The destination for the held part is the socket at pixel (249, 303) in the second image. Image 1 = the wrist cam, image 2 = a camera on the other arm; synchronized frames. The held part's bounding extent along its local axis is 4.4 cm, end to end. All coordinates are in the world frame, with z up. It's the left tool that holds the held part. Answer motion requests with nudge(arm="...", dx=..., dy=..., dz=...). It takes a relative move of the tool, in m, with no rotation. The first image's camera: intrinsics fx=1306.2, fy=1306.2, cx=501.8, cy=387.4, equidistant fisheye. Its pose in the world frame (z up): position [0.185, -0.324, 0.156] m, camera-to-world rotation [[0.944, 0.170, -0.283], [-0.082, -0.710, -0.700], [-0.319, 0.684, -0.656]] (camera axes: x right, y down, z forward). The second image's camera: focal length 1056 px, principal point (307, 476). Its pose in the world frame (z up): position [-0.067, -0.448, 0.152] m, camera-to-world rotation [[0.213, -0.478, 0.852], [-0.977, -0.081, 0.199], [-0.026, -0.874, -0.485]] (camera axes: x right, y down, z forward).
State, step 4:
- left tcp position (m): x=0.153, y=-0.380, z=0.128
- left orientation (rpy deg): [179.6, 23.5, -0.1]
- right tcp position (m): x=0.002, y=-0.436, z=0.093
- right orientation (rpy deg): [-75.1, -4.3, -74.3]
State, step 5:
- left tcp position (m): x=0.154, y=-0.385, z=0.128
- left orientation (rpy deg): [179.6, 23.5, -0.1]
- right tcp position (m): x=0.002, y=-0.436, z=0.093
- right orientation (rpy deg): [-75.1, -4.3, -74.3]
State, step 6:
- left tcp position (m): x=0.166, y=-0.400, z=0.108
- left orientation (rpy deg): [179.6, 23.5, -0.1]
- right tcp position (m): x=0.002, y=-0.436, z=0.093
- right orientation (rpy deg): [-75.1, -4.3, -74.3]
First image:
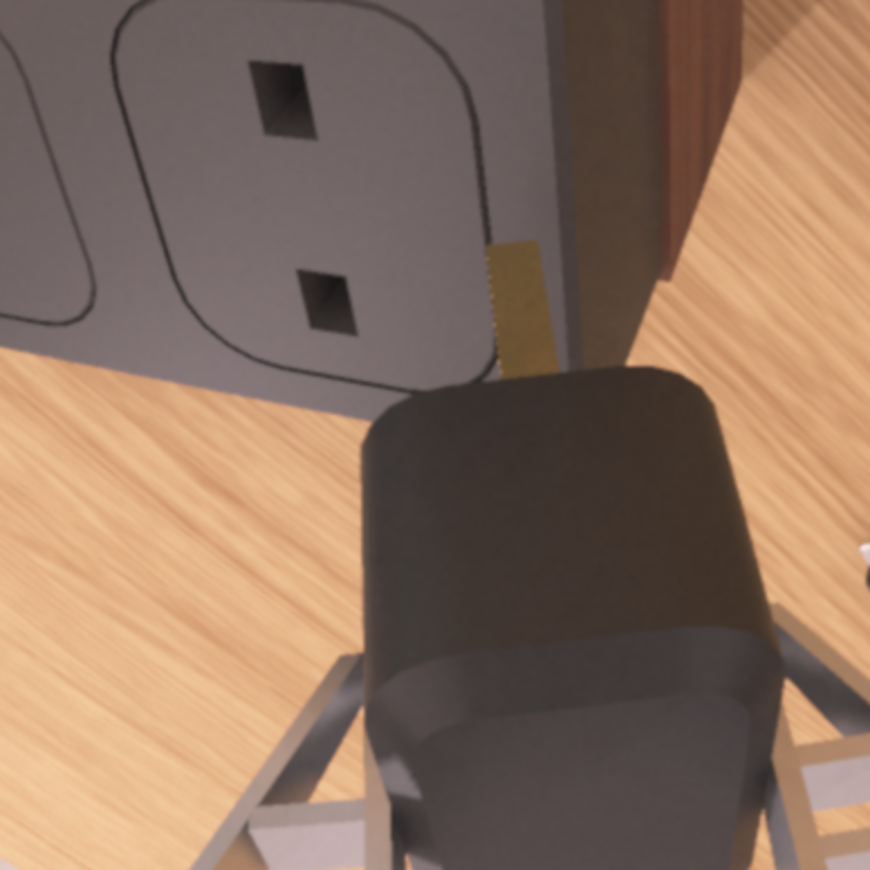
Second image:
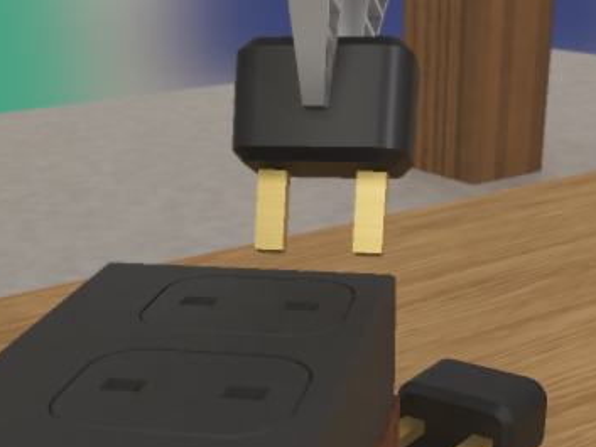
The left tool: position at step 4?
x=0.153, y=-0.380, z=0.128
